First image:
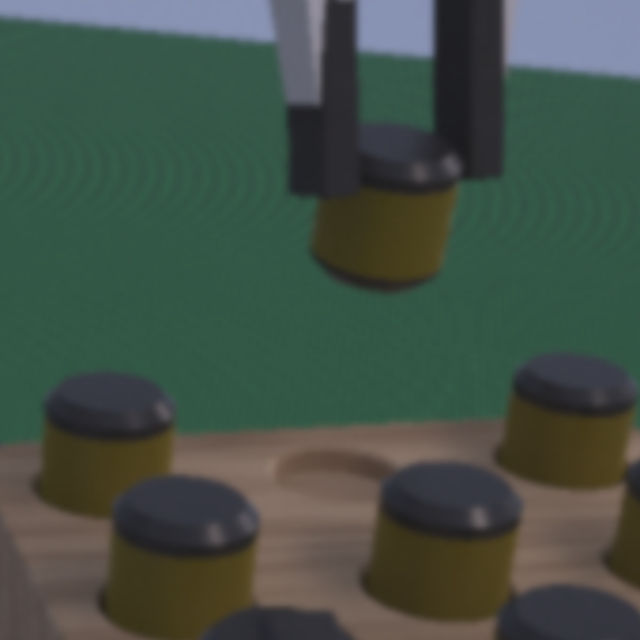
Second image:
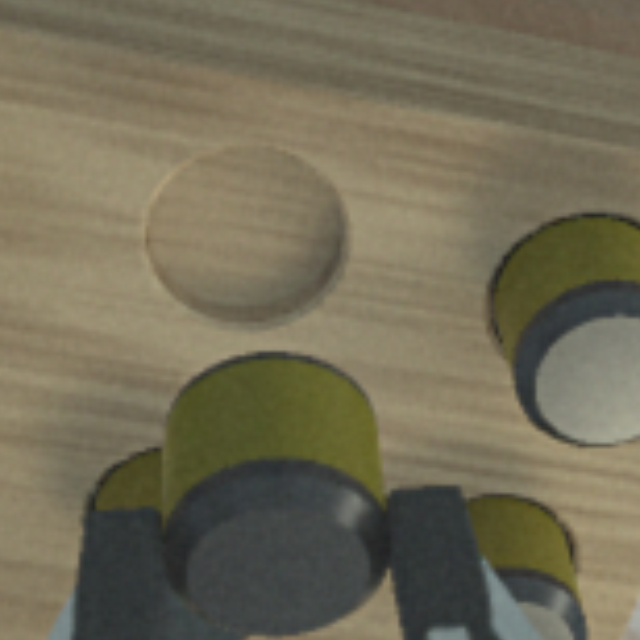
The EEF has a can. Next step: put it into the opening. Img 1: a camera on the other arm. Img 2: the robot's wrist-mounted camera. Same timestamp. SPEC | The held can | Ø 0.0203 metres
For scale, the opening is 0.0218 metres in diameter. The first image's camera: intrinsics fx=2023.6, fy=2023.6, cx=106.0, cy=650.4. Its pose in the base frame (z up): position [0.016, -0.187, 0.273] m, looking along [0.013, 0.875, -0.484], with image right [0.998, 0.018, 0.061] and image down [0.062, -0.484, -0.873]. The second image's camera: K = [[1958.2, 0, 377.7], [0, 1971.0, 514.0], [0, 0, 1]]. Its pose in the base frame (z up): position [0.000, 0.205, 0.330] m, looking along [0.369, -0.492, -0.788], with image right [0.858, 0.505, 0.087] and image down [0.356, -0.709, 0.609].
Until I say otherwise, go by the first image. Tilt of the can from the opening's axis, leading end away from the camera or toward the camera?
Away
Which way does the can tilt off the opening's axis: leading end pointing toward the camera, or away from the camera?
Away
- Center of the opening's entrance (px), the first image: [340, 474]
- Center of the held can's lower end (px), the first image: [372, 270]
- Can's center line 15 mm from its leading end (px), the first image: [390, 177]
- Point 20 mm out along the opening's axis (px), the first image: [354, 357]
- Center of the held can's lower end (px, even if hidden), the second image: [270, 420]
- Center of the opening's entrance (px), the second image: [245, 241]
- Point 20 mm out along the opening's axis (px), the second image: [252, 340]
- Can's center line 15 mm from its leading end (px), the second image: [276, 530]
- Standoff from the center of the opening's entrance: 34 mm
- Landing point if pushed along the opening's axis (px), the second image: [256, 241]
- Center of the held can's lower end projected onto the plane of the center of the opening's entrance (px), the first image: [346, 473]
